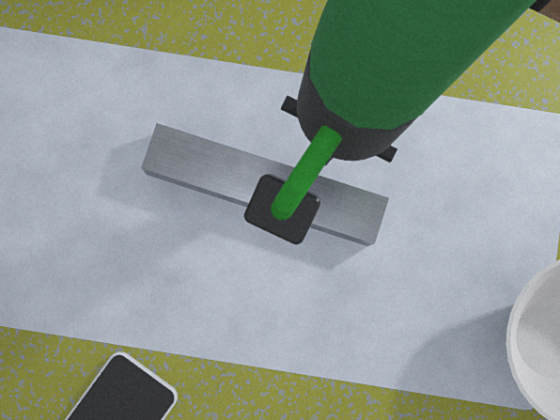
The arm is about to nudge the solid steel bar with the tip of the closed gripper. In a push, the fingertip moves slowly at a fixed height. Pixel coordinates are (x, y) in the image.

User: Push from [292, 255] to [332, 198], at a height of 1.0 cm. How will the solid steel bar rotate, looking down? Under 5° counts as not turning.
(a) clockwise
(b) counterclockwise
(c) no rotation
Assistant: b
